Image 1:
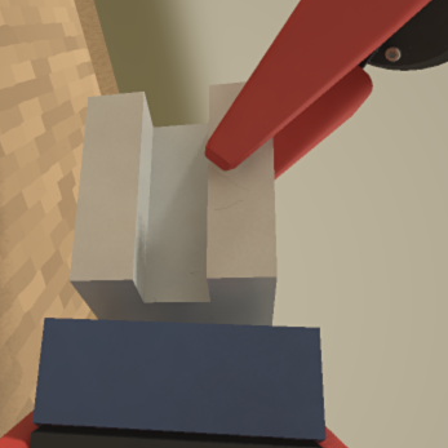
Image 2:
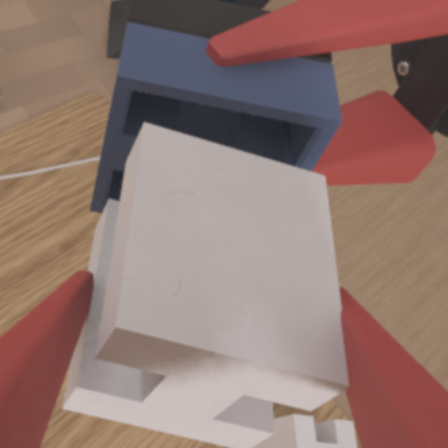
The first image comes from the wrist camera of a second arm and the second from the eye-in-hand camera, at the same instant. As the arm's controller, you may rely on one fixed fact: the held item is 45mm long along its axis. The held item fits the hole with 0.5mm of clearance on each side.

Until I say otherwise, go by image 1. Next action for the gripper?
Roll the held item 7° counterclockwise, as seen from its rear end. Then push it straight in.
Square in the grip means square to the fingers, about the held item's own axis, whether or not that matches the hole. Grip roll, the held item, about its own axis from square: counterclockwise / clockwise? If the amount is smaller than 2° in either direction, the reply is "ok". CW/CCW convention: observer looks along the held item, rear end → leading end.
Clockwise
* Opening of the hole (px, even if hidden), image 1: (177, 357)
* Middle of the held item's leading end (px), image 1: (180, 313)
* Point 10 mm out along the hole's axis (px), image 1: (178, 314)
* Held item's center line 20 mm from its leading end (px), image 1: (182, 233)
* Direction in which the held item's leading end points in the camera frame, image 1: [-0.07, 0.94, -0.34]
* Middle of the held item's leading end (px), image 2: (200, 204)
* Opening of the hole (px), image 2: (200, 171)
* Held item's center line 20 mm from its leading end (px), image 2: (196, 278)
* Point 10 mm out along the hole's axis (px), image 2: (199, 204)
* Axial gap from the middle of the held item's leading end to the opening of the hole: 10.3 mm
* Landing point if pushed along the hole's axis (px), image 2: (201, 170)
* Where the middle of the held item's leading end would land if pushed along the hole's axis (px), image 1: (179, 357)
